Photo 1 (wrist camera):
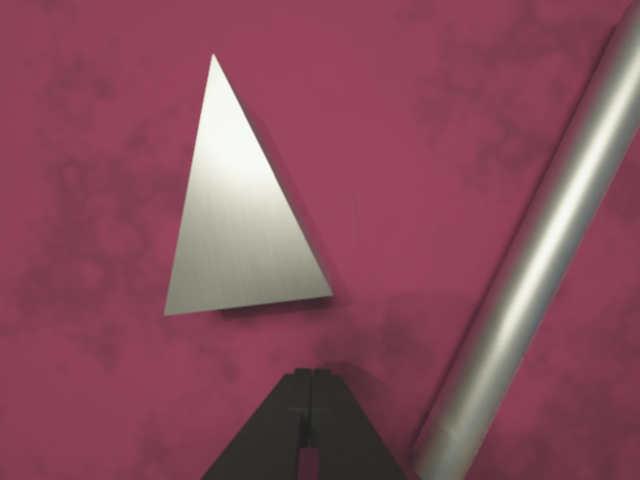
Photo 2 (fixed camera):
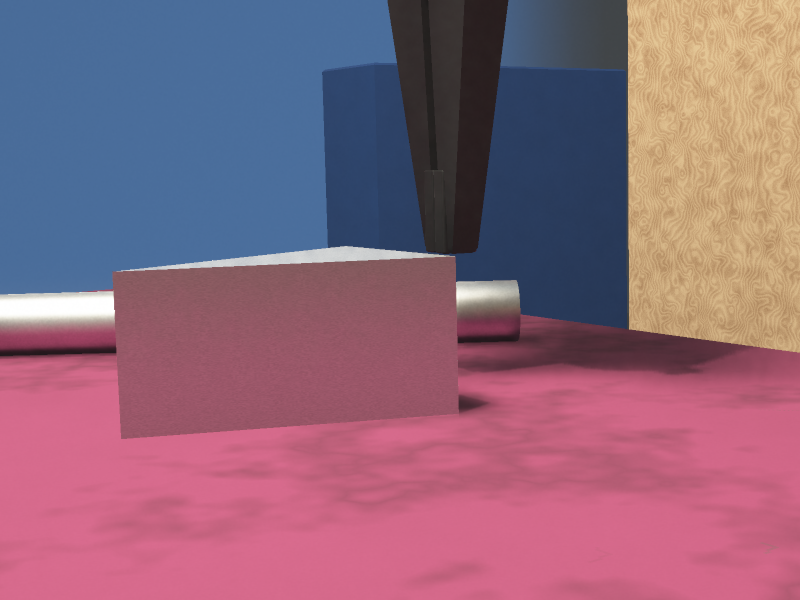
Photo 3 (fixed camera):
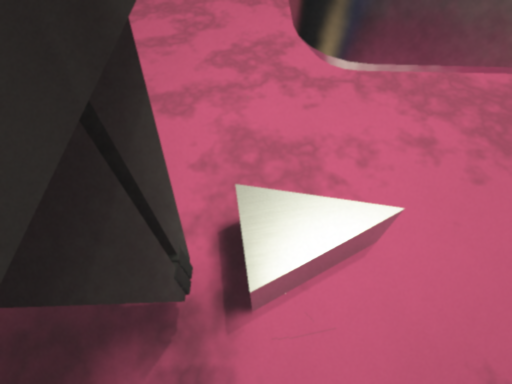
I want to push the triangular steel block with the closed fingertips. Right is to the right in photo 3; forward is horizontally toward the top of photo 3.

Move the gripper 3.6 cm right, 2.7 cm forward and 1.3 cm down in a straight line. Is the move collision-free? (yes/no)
no
